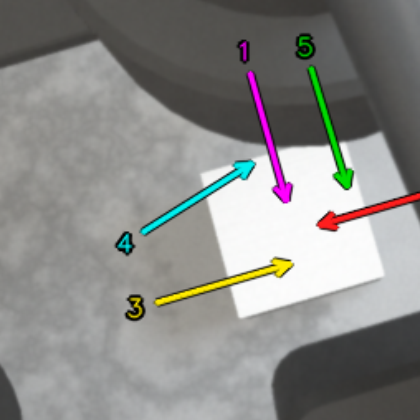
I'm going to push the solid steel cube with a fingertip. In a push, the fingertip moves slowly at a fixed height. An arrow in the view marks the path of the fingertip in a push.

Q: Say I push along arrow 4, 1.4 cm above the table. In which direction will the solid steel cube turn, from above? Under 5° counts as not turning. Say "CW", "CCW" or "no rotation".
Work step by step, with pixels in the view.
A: The push goes from (143, 231) to (251, 164).
In the view, it goes mostly right.
The center of mass is at (294, 230).
The push's line passes above the center of mass.
Pushing right, above the center of mass, turns it clockwise.
Answer: CW
